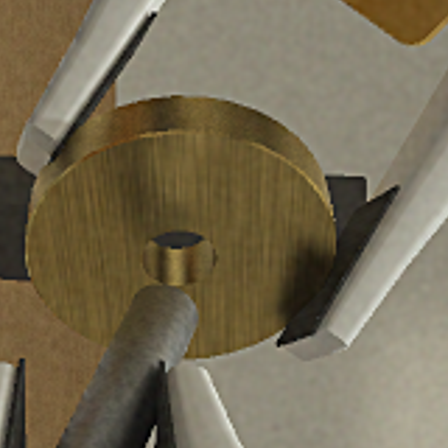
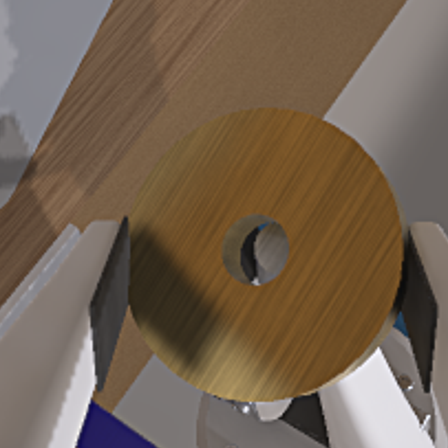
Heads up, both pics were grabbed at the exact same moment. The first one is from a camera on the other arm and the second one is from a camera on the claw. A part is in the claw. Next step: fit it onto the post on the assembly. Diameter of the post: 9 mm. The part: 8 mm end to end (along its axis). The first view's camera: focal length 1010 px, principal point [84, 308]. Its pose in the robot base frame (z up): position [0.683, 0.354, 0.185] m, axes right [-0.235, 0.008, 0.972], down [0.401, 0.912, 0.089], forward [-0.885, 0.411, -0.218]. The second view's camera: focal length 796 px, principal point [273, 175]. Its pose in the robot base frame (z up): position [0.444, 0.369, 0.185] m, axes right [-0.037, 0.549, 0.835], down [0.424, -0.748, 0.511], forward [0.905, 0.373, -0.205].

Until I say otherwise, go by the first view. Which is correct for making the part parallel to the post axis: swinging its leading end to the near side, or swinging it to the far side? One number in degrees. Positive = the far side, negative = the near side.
-4
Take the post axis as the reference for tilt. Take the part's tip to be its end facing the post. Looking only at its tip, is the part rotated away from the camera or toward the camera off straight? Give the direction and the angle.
Away from the camera, 4°
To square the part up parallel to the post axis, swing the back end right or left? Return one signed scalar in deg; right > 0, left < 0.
+18
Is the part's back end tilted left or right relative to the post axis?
Left
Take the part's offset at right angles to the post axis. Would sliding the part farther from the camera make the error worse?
No
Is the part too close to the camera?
Yes.
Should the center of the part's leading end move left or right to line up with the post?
Right
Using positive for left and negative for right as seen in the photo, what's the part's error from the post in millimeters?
+1.3 mm
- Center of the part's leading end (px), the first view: [178, 259]
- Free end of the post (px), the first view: [164, 312]
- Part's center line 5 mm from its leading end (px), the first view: [178, 234]
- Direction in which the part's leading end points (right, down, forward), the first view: [-0.04, 0.71, -0.70]
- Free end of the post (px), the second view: [282, 247]
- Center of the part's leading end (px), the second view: [271, 255]
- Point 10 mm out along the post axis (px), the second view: [284, 239]
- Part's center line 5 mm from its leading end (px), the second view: [260, 251]
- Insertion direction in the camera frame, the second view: [-0.01, 0.21, 0.98]
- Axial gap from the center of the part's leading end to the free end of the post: 8.6 mm
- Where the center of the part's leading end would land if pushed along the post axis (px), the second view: [271, 261]
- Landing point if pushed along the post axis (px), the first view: [161, 294]
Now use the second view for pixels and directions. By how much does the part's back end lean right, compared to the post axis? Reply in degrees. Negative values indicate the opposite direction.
-19
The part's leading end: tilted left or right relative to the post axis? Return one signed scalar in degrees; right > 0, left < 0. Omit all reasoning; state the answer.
+19
